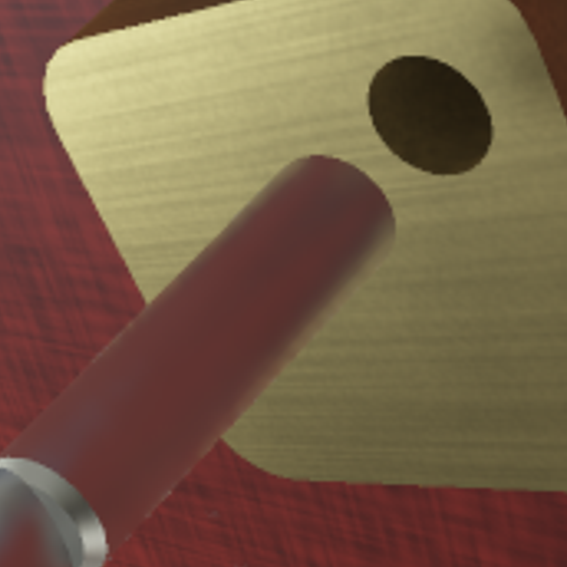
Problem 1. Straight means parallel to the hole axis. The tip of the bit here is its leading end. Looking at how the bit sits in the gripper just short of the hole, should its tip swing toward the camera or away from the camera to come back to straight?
Its tip should swing 5° toward the camera.

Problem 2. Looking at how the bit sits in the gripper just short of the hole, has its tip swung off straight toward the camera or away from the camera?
Its tip has swung 5° away from the camera.

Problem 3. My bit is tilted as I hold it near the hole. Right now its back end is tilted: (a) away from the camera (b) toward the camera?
b
